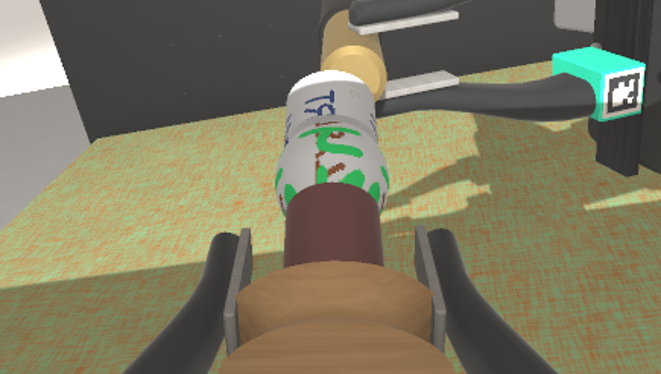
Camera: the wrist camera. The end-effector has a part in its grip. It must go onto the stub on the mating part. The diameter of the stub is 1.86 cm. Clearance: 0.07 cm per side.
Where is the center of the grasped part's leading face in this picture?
[330, 105]
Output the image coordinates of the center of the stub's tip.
[353, 80]
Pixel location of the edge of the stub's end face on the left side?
[326, 80]
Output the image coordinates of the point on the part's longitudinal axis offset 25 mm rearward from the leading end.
[331, 169]
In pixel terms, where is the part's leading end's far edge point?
[330, 138]
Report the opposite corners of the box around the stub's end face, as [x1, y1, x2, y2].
[326, 54, 379, 105]
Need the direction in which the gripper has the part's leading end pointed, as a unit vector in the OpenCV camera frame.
[0.00, -0.68, 0.74]
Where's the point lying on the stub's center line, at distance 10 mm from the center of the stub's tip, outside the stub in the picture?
[353, 90]
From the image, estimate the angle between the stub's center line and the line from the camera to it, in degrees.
16
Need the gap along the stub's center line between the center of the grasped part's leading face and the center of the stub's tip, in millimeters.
4.4
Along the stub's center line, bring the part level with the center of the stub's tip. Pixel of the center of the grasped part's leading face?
[330, 100]
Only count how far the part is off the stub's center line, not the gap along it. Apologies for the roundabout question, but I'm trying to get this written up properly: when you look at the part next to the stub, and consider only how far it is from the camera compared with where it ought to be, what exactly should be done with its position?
Move it closer to the camera
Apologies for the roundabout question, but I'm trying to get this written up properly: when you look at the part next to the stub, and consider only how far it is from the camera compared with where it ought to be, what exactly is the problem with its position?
It's too far from the camera
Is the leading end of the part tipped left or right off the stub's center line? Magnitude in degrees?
1 degree left
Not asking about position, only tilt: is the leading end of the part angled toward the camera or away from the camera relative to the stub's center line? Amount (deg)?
21 degrees toward
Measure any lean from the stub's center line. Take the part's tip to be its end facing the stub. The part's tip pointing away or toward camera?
toward
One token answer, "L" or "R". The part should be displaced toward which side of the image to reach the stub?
R
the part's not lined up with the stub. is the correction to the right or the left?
to the right
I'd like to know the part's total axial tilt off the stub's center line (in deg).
21
